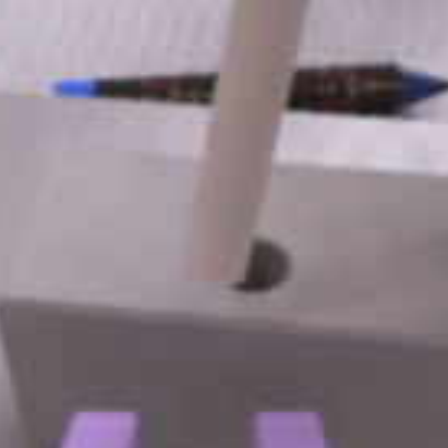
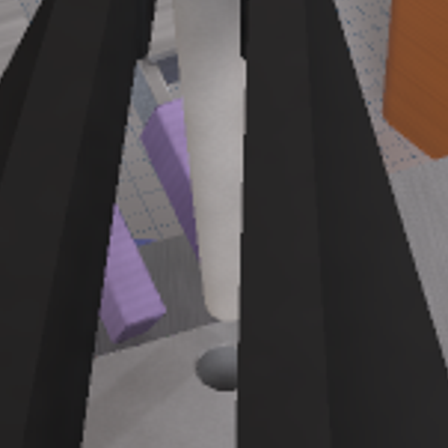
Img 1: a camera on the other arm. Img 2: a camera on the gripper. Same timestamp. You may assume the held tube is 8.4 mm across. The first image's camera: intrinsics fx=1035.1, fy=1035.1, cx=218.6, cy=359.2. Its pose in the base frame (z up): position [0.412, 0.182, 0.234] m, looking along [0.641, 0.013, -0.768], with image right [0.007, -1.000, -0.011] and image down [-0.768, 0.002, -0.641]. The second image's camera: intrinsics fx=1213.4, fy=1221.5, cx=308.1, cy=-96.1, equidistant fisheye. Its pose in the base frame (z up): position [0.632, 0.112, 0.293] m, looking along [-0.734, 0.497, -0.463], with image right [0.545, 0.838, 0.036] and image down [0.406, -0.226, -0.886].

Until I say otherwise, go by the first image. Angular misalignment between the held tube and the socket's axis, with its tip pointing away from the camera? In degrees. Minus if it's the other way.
-18

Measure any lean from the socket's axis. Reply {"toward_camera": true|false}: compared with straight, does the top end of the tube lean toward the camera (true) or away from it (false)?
{"toward_camera": false}

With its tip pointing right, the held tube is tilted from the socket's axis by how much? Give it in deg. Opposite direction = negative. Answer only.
-12

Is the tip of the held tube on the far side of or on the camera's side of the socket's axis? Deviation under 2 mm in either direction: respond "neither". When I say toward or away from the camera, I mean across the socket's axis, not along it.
camera's side

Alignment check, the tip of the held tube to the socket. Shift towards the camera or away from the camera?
away

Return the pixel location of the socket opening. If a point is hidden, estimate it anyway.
(252, 263)

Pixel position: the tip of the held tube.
(213, 269)

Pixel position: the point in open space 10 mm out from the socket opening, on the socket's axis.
(253, 209)

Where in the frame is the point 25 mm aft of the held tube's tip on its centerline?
(254, 78)

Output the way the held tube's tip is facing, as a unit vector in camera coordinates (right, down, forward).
[-0.19, 0.83, 0.52]

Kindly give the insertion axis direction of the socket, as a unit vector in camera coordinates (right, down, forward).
[0.01, 0.64, 0.77]

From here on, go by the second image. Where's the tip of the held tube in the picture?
(228, 298)

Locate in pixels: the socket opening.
(226, 366)

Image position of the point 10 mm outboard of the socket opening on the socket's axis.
(225, 327)

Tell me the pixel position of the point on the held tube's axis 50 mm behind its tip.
(219, 157)

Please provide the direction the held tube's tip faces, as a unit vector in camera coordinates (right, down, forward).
[-0.03, 0.66, 0.76]

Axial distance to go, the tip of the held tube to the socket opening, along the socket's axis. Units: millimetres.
7 mm

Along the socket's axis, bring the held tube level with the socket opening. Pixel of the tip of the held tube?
(229, 325)

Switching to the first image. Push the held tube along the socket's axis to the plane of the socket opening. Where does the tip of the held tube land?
(213, 306)
